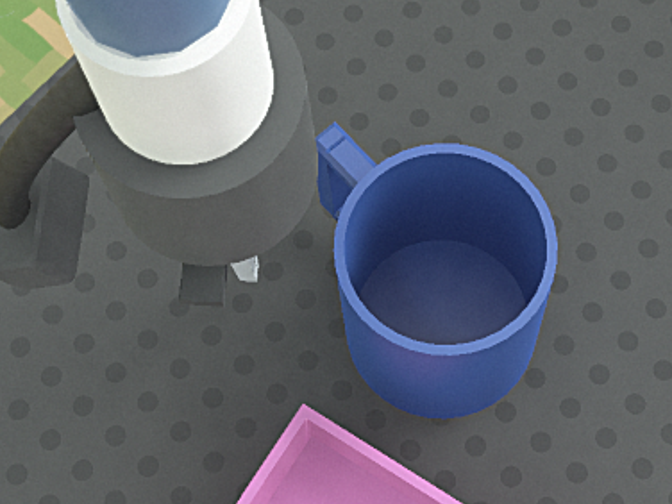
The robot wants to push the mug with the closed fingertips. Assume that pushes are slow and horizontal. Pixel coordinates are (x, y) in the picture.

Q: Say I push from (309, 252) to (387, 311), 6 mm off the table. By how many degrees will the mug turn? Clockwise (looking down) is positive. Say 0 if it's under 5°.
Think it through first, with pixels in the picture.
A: In the picture, it goes mostly right.
The center of mass is at (431, 282). Projected to the push's height, it's at (430, 309).
The push's line passes below the center of mass.
Pushing right, below the center of mass, turns it counterclockwise.
Answer: -16
